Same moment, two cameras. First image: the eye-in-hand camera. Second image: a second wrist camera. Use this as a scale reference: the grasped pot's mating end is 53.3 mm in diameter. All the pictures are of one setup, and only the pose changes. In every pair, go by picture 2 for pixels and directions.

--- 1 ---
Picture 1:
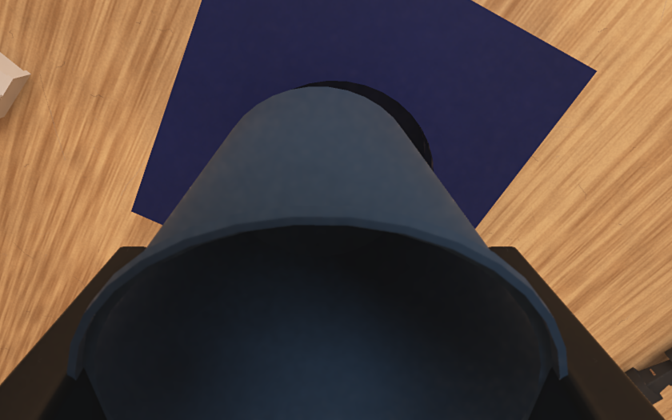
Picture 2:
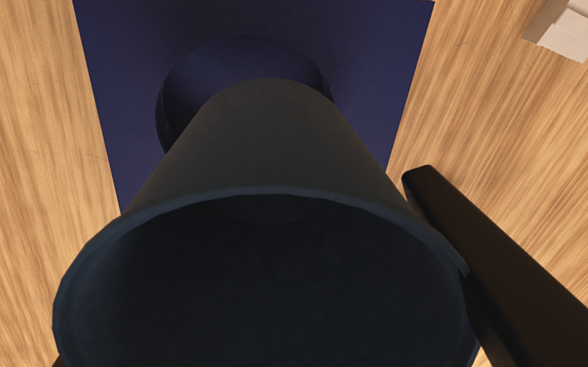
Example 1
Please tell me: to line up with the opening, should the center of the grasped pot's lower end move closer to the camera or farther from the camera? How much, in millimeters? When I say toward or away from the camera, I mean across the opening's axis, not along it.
Closer, 4.8 mm
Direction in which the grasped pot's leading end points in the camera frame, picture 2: [0.00, -0.50, 0.87]

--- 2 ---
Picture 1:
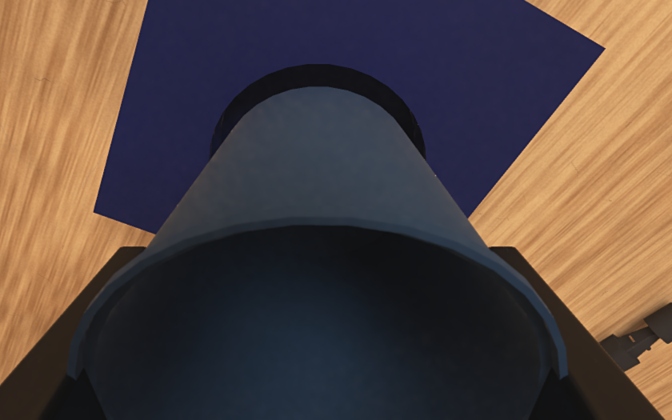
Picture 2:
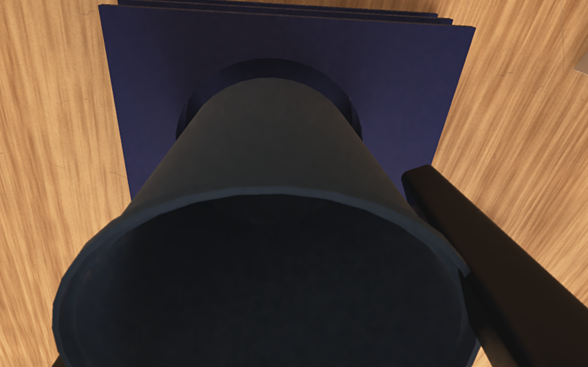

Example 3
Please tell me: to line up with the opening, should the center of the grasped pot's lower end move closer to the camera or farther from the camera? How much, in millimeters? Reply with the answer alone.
0.0 mm
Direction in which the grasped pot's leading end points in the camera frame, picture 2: [0.00, -0.50, 0.87]

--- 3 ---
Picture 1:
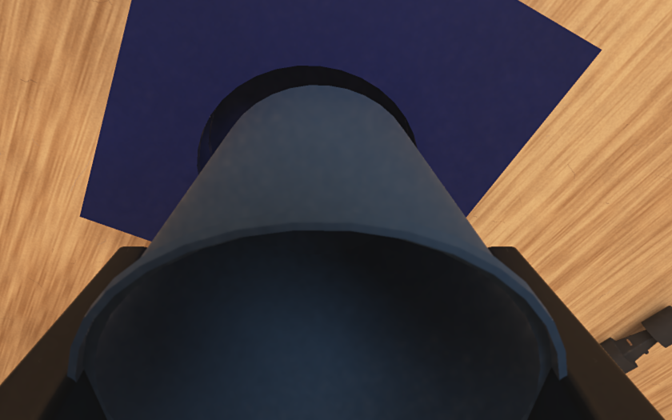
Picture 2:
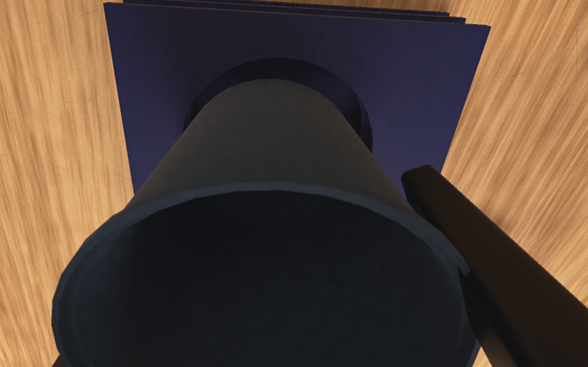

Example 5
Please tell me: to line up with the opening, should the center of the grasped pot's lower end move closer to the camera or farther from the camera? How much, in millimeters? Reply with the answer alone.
Closer, 1.1 mm
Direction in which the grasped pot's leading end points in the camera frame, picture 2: [0.01, -0.49, 0.87]

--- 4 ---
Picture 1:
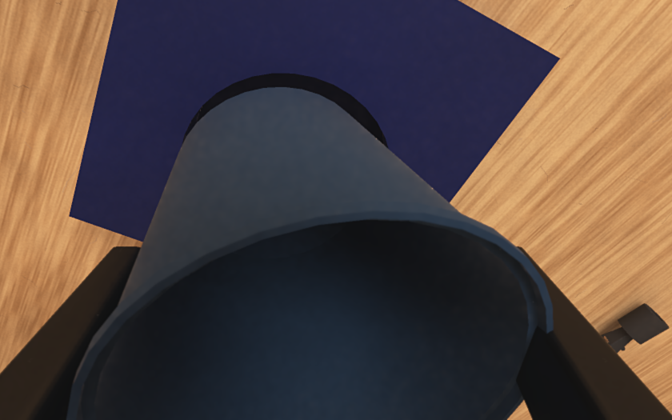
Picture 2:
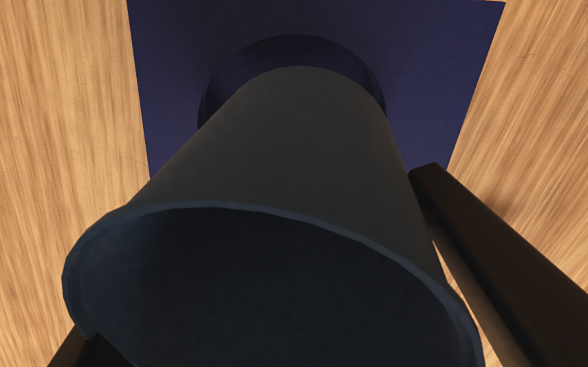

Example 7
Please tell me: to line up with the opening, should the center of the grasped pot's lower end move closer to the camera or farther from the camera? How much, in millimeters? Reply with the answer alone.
Closer, 2.5 mm
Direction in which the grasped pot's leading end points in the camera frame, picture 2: [0.19, -0.56, 0.81]

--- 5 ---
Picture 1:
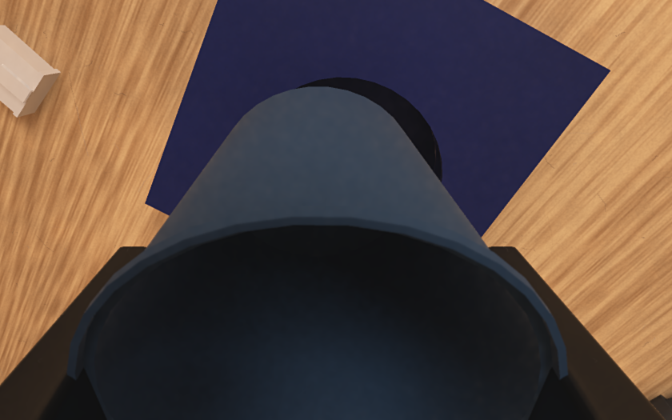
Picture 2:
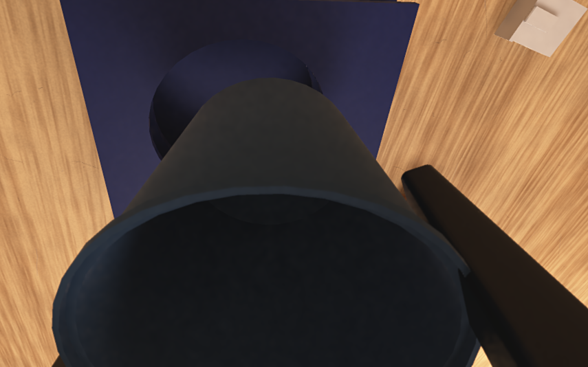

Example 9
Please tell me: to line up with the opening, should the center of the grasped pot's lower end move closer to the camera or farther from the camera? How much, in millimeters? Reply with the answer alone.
Closer, 3.7 mm
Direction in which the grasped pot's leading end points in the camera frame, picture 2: [0.00, -0.50, 0.87]

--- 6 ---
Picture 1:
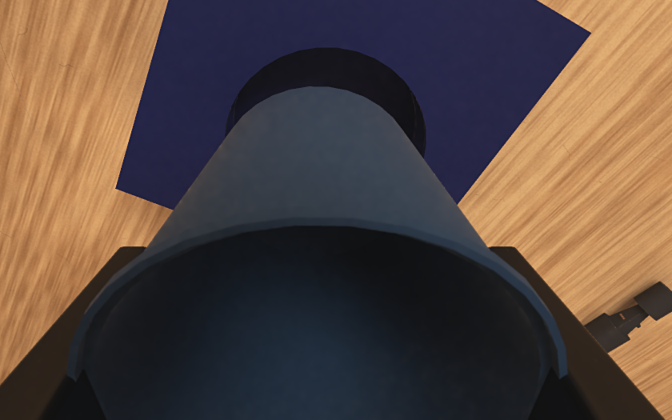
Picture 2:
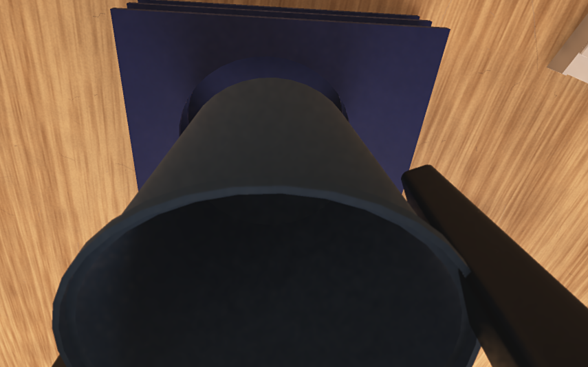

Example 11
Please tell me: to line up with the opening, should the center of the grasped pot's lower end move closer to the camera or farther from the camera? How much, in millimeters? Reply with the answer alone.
Farther, 2.3 mm
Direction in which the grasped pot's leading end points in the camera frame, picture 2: [0.00, -0.50, 0.87]
